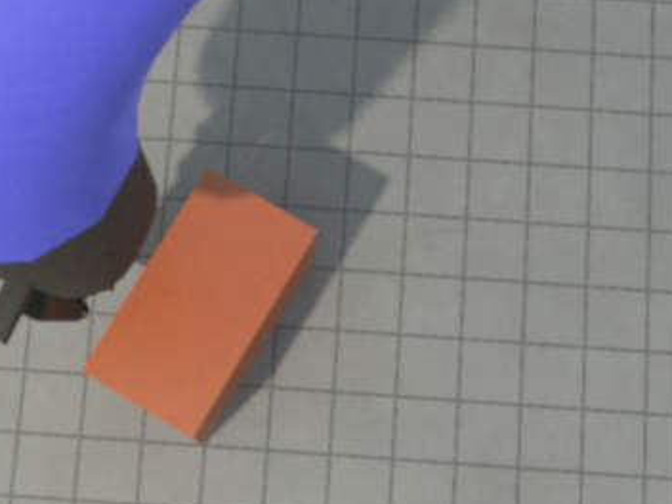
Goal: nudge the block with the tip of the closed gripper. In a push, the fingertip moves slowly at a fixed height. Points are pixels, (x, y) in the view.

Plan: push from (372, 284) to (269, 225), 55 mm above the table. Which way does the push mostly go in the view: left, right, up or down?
left

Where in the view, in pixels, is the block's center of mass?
(205, 311)

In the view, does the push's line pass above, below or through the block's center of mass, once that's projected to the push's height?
Above it

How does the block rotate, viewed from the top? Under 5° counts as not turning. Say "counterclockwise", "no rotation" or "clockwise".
counterclockwise
